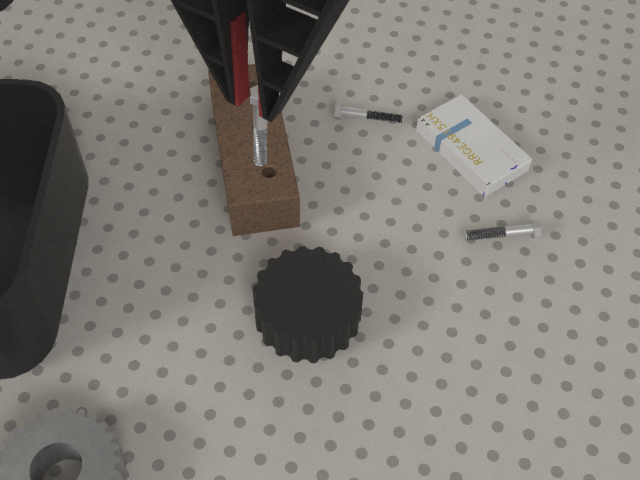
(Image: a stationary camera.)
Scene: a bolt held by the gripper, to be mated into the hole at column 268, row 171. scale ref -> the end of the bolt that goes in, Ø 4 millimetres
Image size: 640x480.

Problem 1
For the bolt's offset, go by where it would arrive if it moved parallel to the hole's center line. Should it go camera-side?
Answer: No.
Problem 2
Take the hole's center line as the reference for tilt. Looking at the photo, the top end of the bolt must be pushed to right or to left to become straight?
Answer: left
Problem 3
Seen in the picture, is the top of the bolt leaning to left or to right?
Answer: right
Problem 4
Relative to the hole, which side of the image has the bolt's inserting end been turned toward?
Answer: Left
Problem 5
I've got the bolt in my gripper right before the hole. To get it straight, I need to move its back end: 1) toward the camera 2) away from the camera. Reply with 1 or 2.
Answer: 1
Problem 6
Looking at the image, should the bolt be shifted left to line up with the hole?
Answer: No
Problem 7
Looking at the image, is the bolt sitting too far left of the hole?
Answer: Yes
